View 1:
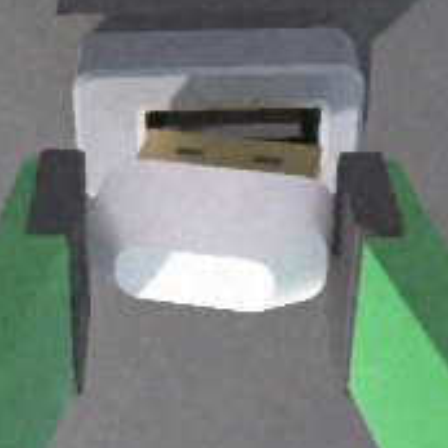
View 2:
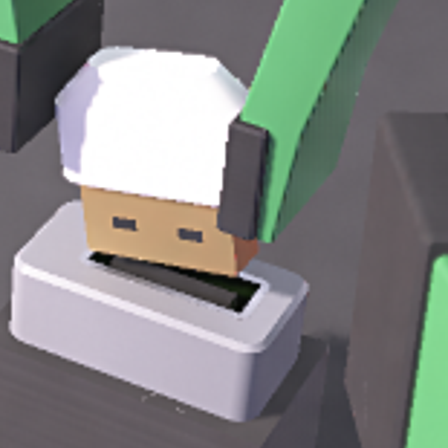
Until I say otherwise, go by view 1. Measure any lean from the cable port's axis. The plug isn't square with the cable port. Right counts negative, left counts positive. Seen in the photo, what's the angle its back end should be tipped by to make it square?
-12°

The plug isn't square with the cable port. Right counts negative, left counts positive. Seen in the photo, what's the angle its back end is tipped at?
12°

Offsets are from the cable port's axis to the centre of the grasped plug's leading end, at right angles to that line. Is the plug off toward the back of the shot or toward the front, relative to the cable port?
Toward the back

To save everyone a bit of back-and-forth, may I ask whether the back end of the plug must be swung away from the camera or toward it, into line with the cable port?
Away

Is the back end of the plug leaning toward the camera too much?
Yes

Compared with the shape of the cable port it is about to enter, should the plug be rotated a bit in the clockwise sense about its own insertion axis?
No

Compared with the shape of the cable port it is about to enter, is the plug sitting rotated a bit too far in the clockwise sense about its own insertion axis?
Yes

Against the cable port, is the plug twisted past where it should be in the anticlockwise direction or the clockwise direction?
clockwise
